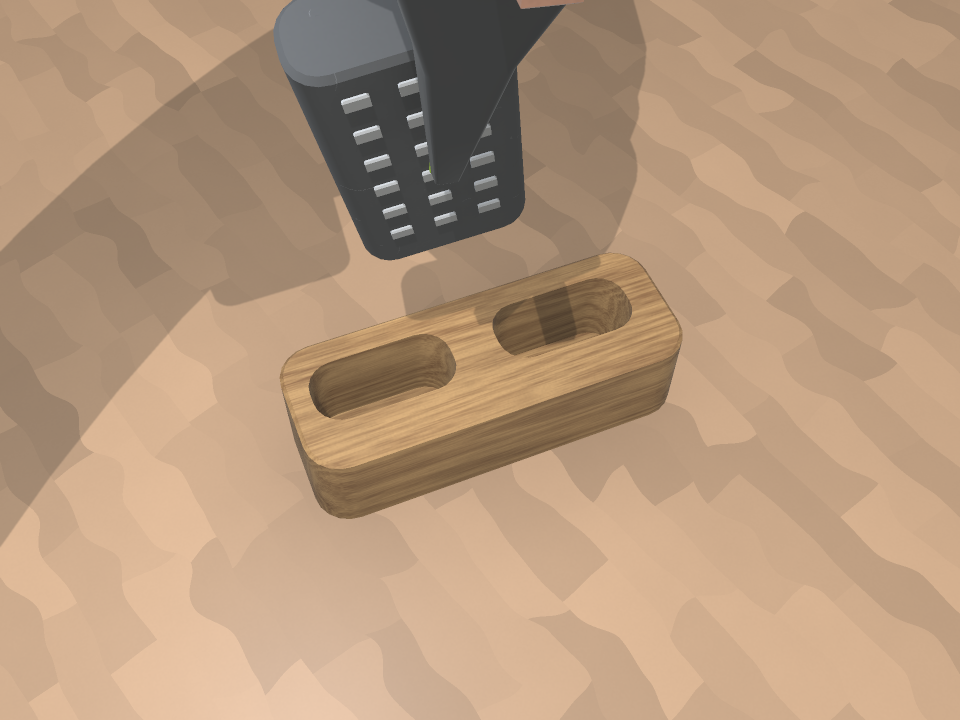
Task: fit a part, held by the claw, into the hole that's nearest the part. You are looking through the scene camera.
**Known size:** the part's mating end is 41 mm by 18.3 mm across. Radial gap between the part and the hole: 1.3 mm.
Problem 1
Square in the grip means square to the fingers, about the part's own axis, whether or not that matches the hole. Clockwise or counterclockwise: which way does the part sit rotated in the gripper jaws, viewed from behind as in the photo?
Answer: Clockwise
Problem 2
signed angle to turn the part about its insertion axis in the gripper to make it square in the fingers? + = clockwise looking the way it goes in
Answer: -2°
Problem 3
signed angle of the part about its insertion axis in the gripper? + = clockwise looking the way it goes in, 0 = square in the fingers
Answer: +2°
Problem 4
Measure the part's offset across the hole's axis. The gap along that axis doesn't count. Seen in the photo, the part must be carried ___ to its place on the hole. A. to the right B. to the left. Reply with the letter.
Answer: B
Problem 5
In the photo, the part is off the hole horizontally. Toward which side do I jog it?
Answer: The left side
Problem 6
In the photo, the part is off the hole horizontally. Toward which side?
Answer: The right side
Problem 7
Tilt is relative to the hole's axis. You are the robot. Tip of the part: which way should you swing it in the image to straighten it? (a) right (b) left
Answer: b
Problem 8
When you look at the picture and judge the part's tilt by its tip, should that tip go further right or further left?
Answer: The tip should go further left.
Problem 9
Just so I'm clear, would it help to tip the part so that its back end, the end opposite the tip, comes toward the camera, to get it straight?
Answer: No
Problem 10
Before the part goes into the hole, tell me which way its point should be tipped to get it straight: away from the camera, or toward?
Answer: Toward
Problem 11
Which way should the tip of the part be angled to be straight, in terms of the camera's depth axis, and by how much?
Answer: Toward the camera, 19°
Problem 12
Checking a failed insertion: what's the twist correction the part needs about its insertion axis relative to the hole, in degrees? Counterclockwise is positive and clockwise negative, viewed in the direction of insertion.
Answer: 6°
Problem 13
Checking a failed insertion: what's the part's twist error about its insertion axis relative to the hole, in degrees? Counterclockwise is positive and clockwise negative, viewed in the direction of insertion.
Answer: -6°
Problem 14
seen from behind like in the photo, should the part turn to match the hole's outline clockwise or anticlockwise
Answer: anticlockwise
